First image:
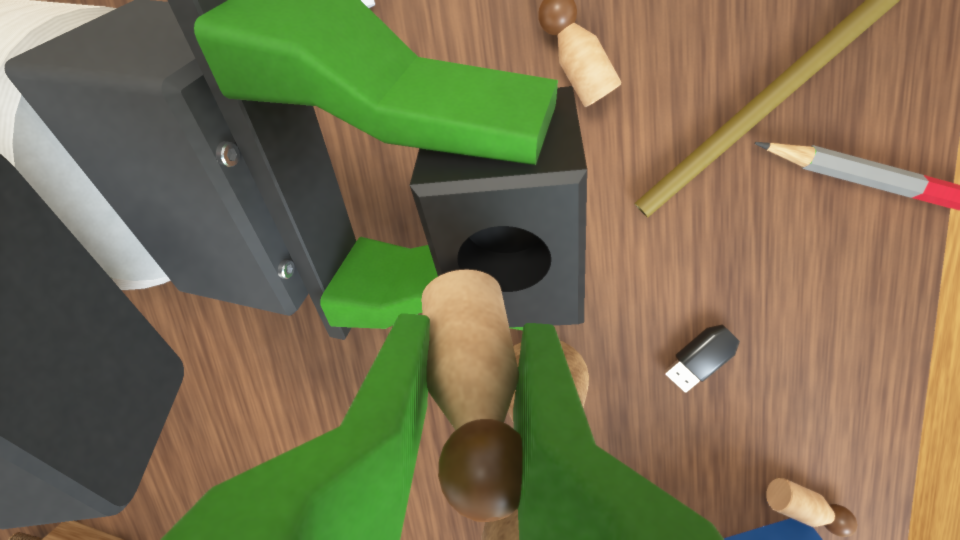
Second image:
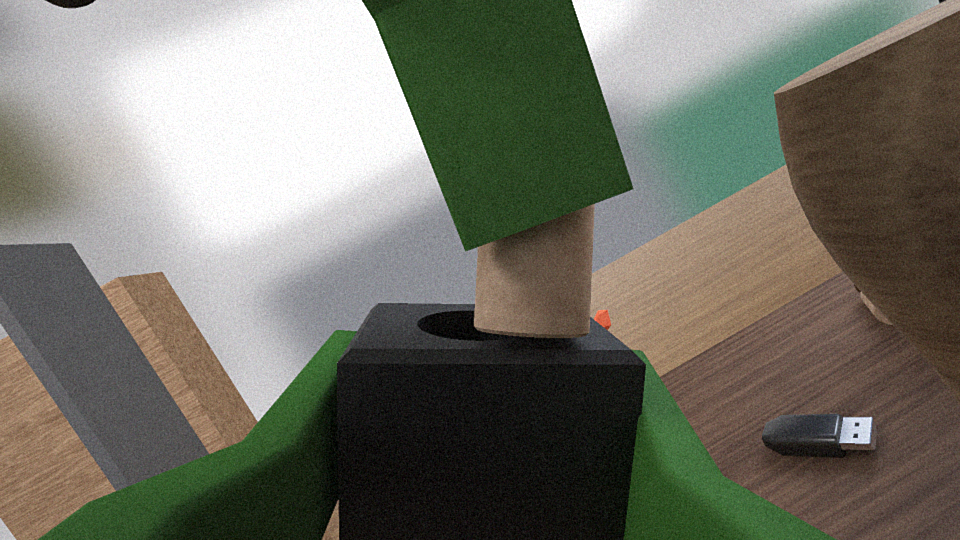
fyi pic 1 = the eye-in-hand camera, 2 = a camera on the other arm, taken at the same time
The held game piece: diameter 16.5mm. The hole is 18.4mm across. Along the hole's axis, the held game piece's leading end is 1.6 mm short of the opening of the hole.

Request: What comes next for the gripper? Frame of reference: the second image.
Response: Tilt the held game piece's tail end 11° closer to the camera, pivoting on its leading end. Move the held game piece 8.8 mm left and 8.6 mm farther from the camera. Then slide it straight in.
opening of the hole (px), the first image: (504, 261)
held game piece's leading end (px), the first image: (461, 295)
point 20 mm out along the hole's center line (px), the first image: (501, 347)
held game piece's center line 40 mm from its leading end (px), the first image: (489, 498)
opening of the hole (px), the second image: (473, 323)
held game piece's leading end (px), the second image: (530, 331)
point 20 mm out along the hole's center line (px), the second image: (477, 200)
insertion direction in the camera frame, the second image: [-0.04, 0.99, 0.15]
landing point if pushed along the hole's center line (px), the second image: (530, 342)
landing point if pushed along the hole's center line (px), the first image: (462, 289)
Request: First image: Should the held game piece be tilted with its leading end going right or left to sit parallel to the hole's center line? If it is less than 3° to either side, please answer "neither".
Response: right
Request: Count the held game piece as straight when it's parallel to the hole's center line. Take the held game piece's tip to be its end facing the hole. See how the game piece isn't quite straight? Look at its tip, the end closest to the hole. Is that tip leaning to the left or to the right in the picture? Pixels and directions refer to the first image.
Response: Left
